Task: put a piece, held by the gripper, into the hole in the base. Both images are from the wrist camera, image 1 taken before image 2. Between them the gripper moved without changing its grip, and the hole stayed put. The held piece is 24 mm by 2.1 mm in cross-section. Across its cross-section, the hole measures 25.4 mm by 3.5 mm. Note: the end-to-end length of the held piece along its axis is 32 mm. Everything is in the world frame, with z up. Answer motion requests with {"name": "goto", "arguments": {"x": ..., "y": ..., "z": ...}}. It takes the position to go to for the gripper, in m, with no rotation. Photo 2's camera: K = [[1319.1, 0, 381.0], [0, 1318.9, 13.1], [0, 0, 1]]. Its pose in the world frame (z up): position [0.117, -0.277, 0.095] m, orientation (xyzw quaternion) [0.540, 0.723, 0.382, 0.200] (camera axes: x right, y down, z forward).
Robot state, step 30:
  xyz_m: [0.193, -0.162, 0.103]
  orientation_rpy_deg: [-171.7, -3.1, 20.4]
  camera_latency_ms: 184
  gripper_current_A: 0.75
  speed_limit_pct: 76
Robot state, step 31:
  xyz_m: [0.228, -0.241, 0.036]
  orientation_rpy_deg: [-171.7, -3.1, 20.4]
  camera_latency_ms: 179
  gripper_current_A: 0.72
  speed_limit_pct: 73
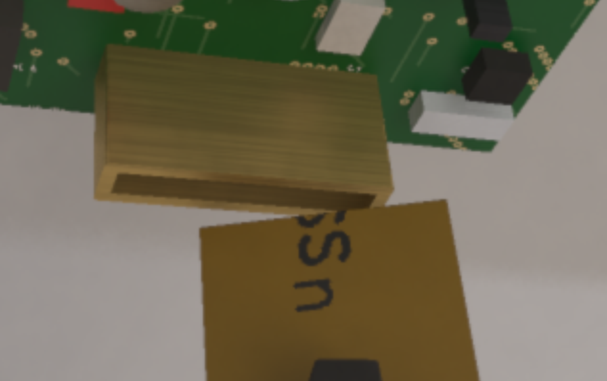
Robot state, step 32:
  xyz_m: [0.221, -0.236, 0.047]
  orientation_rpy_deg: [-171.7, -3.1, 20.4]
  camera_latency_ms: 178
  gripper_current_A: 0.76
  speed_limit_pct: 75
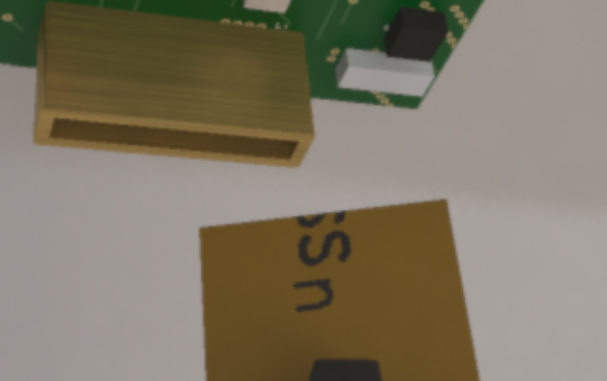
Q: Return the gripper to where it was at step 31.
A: {"name": "goto", "arguments": {"x": 0.228, "y": -0.241, "z": 0.036}}
